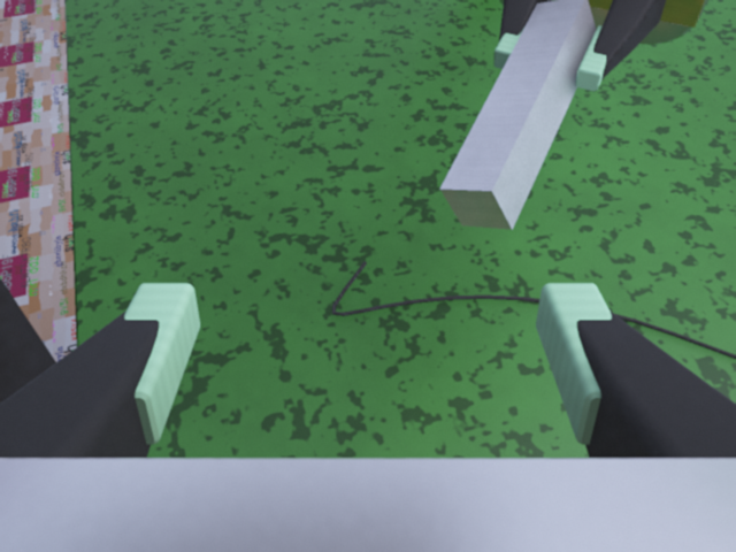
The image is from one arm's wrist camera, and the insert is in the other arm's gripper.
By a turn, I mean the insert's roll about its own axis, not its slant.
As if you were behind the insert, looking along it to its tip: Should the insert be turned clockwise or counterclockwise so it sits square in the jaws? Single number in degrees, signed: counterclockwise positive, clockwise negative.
23
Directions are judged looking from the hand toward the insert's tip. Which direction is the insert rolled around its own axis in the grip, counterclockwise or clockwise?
Clockwise
